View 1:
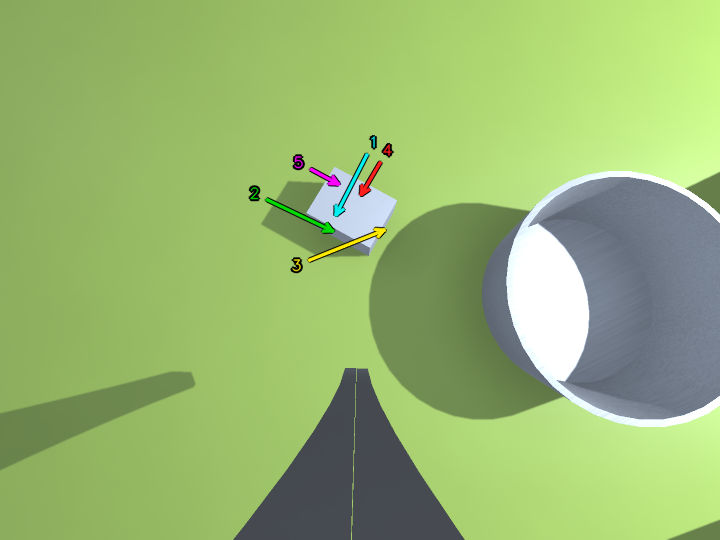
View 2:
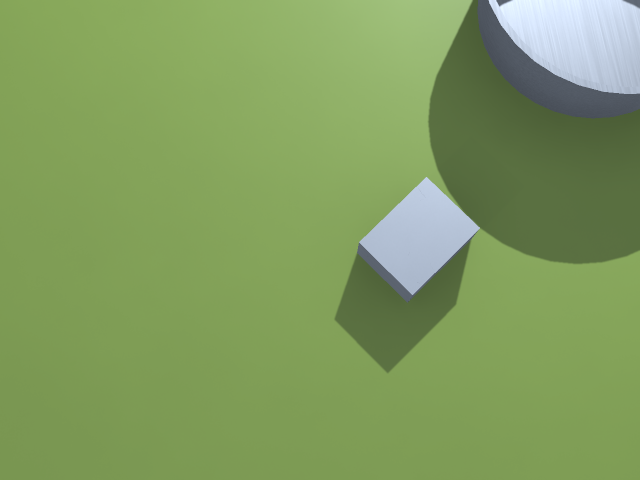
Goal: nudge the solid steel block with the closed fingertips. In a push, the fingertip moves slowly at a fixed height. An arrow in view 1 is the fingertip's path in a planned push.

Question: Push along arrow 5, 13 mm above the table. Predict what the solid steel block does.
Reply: It slides, and turns clockwise by about 10° (seen from above).
